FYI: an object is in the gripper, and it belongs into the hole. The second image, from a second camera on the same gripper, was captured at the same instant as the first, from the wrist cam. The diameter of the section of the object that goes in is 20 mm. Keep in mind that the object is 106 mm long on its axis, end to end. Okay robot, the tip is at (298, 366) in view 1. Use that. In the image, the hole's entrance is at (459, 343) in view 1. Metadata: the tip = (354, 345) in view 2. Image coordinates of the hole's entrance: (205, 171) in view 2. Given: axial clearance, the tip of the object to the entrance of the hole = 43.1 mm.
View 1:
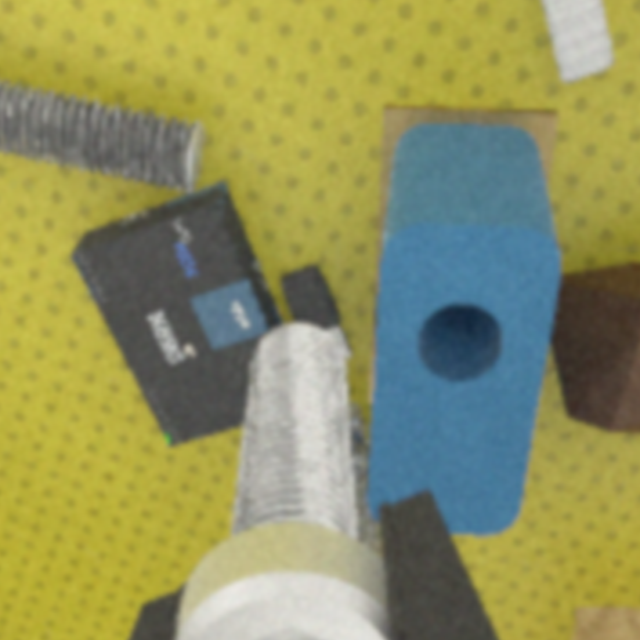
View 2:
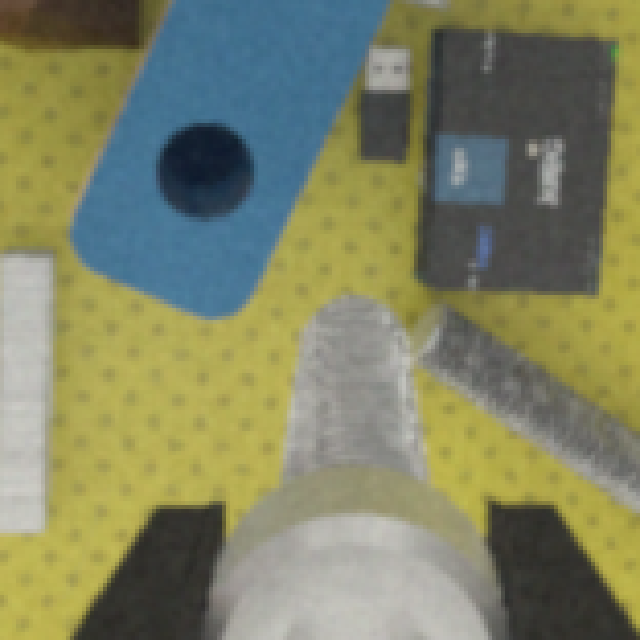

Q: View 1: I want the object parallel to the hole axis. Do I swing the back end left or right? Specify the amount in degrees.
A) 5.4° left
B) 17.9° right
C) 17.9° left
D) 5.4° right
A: A
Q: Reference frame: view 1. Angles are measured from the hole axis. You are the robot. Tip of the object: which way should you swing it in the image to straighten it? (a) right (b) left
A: a
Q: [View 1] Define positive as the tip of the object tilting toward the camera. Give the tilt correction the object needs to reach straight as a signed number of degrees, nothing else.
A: 6.4
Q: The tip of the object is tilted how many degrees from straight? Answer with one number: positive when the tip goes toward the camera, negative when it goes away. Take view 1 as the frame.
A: -6.4°
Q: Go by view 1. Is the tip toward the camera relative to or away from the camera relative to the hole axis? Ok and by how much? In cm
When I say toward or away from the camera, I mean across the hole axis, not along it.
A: 1.3 cm toward
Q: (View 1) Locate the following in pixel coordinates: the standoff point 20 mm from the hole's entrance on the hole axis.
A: (460, 383)
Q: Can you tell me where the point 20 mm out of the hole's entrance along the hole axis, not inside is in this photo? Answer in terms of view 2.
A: (207, 181)
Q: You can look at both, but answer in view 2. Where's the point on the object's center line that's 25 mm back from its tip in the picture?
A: (354, 392)
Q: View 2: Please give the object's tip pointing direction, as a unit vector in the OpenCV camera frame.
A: [0.00, -0.12, 0.99]
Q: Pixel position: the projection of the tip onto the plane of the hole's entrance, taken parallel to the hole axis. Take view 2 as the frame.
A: (327, 298)
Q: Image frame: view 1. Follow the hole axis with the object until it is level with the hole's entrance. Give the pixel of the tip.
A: (317, 281)
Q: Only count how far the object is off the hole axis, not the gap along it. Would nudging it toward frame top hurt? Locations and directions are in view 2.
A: No
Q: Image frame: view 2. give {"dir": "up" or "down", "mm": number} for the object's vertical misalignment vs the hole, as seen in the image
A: {"dir": "down", "mm": 28}
